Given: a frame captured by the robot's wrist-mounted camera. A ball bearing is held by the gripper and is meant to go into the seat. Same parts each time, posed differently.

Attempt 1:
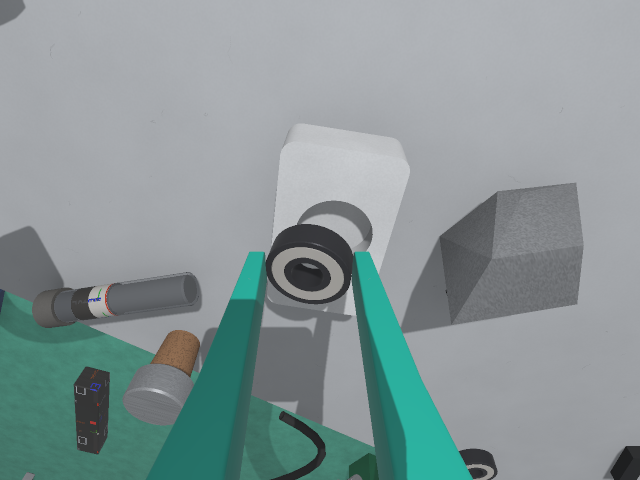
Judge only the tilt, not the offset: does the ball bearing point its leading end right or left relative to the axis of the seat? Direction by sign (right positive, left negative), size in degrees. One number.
6.6
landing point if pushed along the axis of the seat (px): [314, 233]
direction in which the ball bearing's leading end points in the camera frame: [0.19, -0.63, 0.75]

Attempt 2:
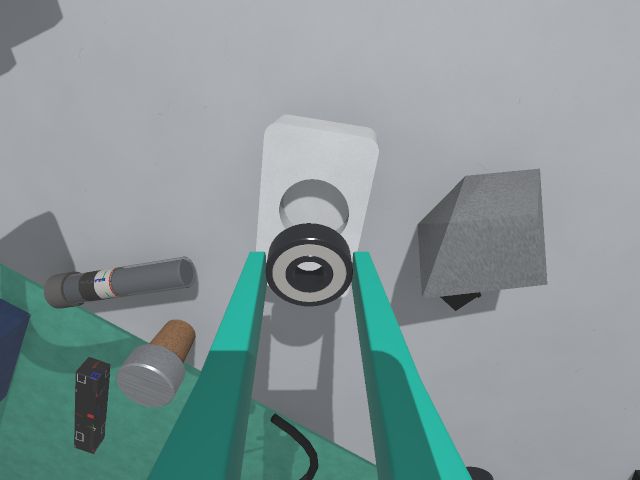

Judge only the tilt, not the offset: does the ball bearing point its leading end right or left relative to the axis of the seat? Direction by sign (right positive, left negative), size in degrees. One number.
-9.2

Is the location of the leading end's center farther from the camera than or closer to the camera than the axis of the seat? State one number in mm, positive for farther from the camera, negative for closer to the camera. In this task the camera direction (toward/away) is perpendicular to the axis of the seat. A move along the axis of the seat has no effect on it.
4
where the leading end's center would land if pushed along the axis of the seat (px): [319, 222]
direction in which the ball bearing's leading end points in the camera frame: [0.00, -0.56, 0.83]

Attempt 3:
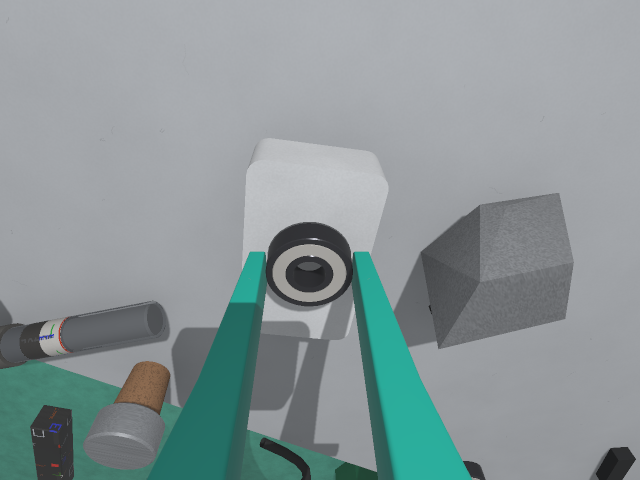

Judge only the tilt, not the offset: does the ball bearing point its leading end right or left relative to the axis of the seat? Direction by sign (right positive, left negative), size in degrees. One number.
0.0

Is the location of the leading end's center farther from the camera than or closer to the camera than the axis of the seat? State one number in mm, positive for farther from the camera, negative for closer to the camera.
0
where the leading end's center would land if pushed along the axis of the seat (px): [309, 257]
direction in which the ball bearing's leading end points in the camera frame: [0.00, -0.56, 0.83]

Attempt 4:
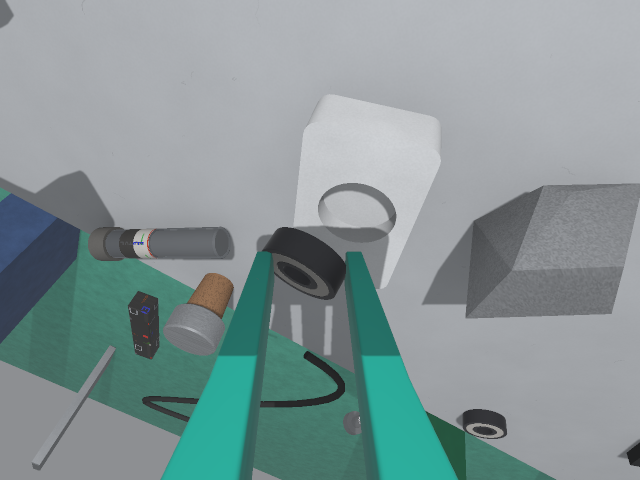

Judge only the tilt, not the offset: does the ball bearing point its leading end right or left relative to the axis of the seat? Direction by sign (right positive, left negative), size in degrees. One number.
13.3

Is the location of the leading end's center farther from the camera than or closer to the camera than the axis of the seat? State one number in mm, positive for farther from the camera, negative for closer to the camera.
4
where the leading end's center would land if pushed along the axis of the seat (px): [323, 213]
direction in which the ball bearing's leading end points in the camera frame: [0.49, -0.78, 0.40]

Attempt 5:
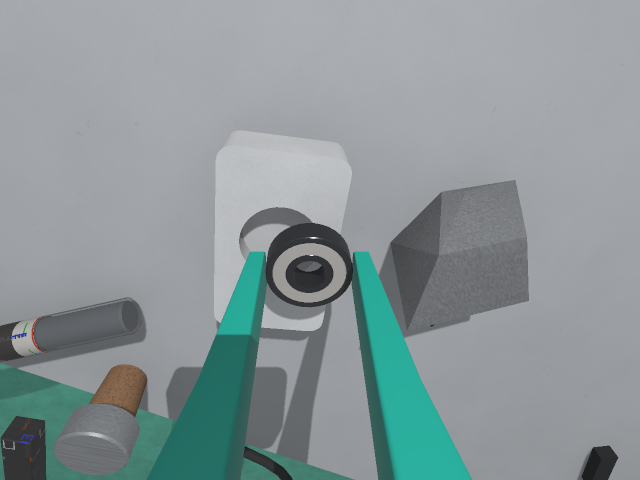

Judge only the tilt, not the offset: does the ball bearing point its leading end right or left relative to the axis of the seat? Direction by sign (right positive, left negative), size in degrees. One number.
0.0

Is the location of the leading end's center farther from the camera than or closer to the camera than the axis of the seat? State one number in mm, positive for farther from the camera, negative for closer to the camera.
2
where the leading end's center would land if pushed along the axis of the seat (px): [308, 248]
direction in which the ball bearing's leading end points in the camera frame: [-0.03, -0.53, 0.85]

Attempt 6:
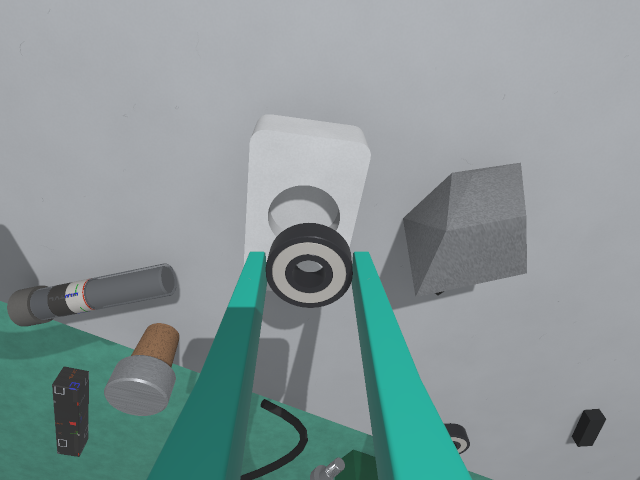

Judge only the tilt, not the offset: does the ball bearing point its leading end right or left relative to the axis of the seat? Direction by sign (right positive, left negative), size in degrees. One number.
2.6

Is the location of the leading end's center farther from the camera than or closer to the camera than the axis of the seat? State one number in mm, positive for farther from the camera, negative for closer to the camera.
1
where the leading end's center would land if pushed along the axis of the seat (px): [310, 221]
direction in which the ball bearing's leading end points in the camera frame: [0.05, -0.50, 0.86]
